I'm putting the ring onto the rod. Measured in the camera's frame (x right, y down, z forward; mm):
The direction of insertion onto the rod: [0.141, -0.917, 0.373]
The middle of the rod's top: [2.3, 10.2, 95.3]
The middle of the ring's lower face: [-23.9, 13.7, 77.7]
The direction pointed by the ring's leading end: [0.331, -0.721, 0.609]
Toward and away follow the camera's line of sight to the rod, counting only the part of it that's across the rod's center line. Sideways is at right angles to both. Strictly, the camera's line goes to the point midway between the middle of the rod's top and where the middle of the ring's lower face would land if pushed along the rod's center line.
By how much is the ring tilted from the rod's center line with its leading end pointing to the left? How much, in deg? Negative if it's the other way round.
-14
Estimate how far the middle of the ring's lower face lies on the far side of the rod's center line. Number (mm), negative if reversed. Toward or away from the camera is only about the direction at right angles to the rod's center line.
-10.9
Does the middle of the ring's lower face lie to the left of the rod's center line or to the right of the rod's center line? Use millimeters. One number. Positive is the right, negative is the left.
-26.6
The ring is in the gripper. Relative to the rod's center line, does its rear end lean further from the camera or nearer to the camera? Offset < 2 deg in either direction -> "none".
Nearer
